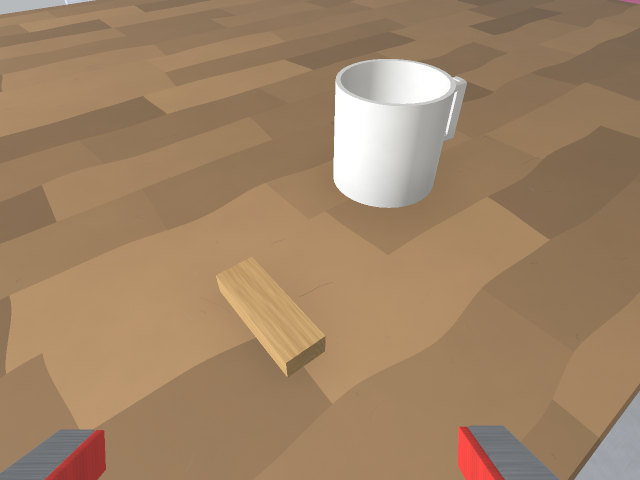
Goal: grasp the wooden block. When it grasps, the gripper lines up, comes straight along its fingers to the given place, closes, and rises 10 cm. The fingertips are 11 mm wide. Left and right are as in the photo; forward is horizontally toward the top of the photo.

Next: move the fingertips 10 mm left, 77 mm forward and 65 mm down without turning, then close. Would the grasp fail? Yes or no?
Yes

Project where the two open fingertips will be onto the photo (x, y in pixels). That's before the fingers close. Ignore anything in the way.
(191, 335) and (371, 334)

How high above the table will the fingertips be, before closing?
18 mm
